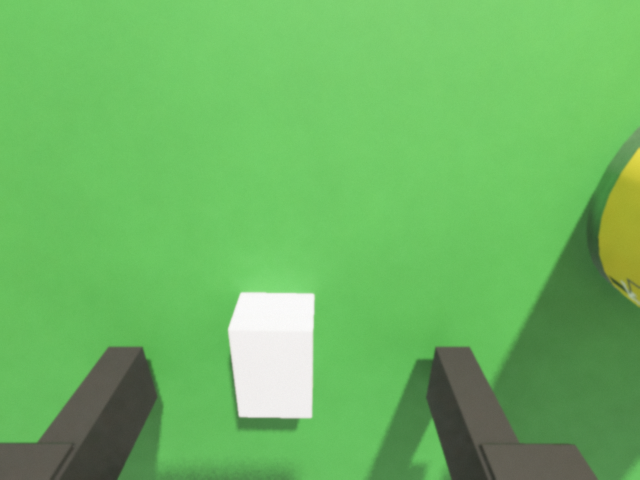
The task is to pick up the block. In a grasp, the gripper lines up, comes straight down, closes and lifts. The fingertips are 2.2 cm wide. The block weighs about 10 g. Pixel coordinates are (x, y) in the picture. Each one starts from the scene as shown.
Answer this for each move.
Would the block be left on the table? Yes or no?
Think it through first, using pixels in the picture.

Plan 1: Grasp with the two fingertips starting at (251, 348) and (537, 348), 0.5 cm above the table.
Way in: a finger hits the block at (240, 376).
Answer: Yes

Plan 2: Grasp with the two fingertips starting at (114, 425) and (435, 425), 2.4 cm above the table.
Way in: clear.
Between the pads: nothing. They close 0.8 cm short of it.
Answer: Yes
